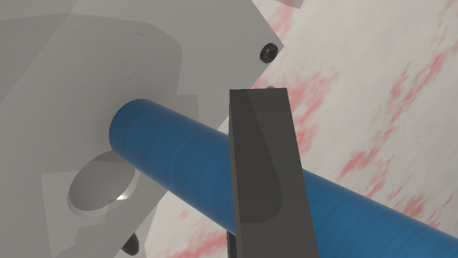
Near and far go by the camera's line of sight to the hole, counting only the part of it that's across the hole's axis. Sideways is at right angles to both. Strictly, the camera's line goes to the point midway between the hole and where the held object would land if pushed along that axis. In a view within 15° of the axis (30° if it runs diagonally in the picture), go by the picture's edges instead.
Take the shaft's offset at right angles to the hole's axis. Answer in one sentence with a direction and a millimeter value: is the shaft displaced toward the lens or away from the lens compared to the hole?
It is displaced 11.3 mm toward the lens.
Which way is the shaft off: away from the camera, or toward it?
toward
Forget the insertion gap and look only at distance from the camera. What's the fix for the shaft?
Move it away from the camera.
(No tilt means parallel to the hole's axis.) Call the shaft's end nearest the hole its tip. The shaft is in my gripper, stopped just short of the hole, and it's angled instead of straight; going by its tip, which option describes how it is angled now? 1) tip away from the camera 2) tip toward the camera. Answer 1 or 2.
1
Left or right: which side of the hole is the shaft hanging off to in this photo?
right
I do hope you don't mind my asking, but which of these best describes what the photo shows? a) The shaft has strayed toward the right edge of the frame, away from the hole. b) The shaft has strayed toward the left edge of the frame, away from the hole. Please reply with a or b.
a
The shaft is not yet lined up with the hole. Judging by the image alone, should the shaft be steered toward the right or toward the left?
Toward the left
